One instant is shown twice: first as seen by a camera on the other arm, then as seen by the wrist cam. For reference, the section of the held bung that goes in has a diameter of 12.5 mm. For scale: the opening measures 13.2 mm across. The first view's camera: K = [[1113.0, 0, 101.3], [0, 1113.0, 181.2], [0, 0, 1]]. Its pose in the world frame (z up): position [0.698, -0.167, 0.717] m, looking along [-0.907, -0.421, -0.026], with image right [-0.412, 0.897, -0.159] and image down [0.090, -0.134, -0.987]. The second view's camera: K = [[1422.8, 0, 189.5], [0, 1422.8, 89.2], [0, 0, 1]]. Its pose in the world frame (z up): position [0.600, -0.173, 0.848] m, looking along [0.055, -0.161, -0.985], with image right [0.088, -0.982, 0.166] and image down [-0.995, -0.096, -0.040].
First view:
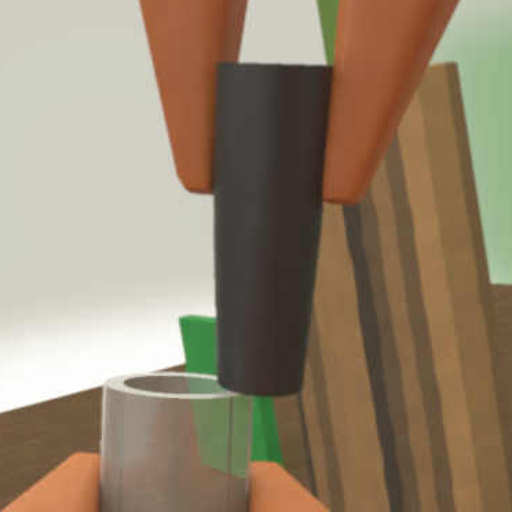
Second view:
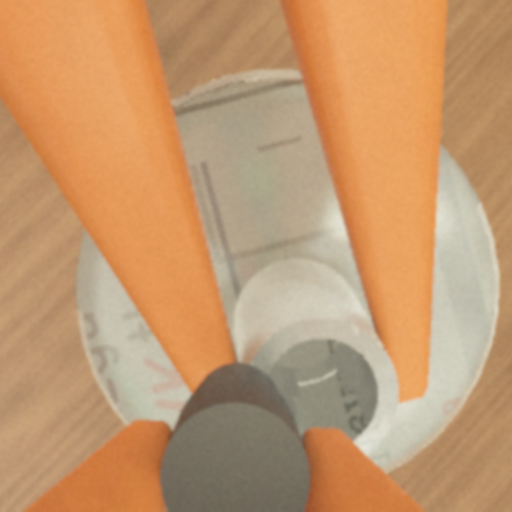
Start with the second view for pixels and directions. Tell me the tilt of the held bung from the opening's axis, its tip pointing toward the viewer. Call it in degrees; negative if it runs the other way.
-7
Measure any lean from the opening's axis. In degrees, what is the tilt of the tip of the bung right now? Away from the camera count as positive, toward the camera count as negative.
+7°
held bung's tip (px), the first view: (259, 384)
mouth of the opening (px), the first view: (177, 384)
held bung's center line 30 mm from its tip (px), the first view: (271, 129)
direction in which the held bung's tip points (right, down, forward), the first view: [-0.03, 0.99, 0.11]
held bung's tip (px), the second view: (237, 406)
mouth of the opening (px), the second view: (321, 394)
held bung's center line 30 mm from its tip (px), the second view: (235, 460)
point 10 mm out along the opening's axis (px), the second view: (329, 419)
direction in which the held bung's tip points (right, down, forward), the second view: [0.04, 0.05, 1.00]
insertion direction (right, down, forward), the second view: [0.00, -0.06, 1.00]
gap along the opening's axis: 0.7 mm
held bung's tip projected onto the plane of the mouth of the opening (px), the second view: (237, 405)
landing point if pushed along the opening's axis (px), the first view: (259, 390)
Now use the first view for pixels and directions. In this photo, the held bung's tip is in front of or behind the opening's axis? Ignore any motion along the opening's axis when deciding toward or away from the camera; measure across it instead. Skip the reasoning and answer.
in front
